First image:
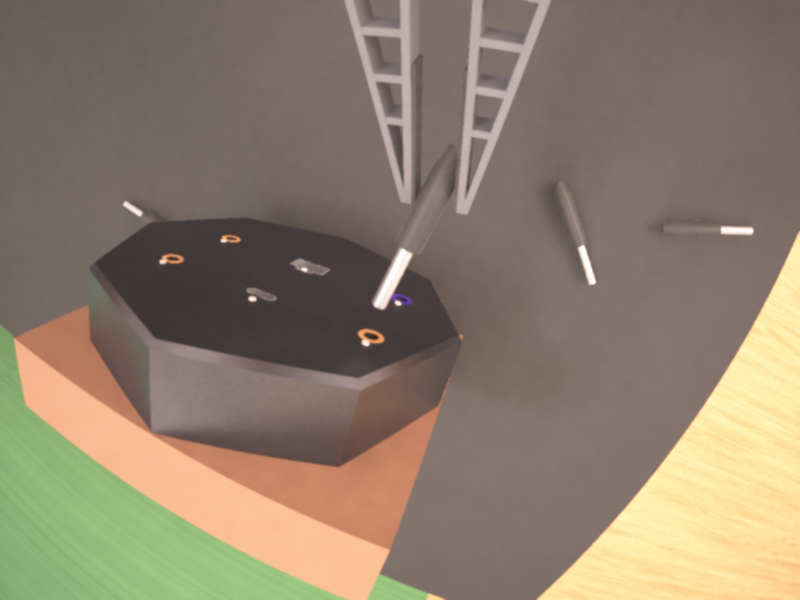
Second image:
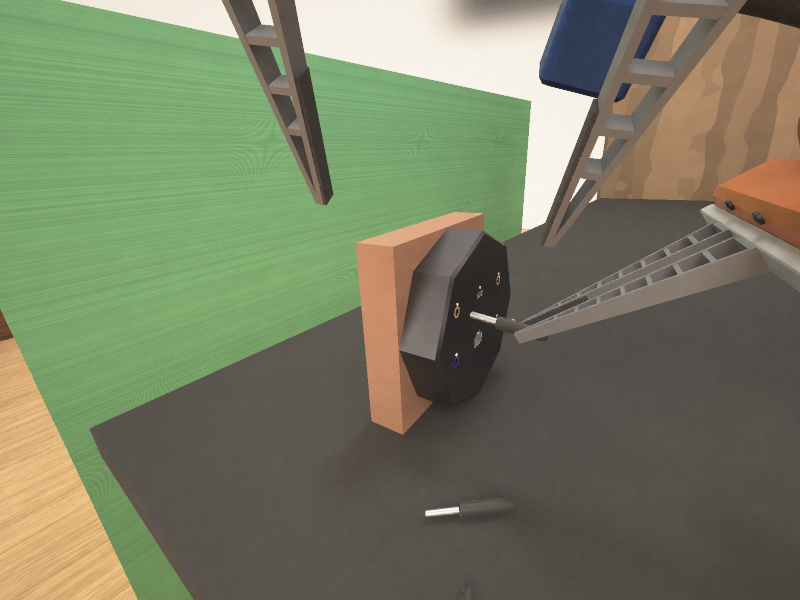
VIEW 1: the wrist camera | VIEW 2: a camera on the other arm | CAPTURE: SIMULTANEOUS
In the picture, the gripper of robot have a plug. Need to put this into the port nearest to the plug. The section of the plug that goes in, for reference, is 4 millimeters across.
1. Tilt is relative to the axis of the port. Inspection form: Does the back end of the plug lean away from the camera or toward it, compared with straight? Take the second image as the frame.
The back end leans 9° toward the camera.
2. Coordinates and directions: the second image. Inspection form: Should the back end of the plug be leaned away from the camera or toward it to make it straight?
The back end should be leaned 9° away from the camera.
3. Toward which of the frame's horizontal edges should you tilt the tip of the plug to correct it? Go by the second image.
Toward the bottom edge
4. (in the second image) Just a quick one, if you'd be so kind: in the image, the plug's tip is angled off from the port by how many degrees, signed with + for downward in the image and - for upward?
-5°
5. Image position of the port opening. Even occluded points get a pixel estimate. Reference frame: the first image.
(371, 336)
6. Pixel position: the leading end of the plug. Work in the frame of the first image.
(377, 306)
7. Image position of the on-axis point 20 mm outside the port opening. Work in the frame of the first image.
(390, 267)
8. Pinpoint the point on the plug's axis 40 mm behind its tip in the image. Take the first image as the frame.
(448, 167)
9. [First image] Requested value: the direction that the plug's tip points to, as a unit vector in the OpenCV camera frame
[-0.43, 0.82, 0.38]
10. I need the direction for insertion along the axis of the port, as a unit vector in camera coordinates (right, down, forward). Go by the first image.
[-0.26, 0.90, 0.36]
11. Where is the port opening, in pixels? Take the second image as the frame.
(456, 312)
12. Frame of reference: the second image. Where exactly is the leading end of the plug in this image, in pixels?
(471, 314)
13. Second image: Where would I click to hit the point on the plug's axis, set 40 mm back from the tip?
(536, 334)
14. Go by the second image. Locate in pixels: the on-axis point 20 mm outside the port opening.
(488, 318)
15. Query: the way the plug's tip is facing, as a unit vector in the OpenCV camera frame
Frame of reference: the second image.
[-0.71, -0.23, 0.67]
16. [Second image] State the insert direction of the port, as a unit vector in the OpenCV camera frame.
[-0.83, -0.17, 0.54]
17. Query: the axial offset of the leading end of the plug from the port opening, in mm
9.0 mm
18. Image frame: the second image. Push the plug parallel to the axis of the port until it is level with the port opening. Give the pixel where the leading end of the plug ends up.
(457, 311)
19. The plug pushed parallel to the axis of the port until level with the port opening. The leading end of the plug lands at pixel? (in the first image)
(369, 336)
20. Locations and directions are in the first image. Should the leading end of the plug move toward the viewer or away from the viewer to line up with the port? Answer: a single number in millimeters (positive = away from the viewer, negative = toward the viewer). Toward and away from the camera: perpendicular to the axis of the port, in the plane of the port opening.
+0.2
